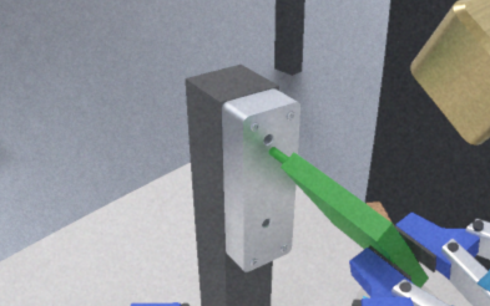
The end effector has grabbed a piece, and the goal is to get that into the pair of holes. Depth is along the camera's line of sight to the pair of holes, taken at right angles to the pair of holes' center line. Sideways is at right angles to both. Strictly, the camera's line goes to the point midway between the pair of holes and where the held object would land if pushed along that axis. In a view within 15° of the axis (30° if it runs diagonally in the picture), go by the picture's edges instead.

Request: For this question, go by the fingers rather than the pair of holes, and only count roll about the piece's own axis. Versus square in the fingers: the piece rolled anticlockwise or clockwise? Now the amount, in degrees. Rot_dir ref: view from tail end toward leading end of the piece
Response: Anticlockwise, 22 deg

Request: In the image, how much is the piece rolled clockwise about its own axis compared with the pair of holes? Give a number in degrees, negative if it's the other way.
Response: -37

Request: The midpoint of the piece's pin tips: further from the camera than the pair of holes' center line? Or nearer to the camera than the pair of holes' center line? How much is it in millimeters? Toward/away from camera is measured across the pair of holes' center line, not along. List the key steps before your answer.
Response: Leading end at (295, 175), pair of holes at (267, 183)
Gap along the axis ≈ 2.0 mm
Pushed straight in, it lands at (292, 173)
Its miss has a component of 13.4 px further from the camera
Scale that way ≈ 1.48 px/mm
Offset = 13.4 / 1.48 = 9.1 mm
Final answer: Further, 9.1 mm
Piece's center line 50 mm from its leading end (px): (371, 234)
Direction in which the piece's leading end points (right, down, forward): [-0.54, -0.53, 0.66]
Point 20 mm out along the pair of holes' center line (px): (295, 205)
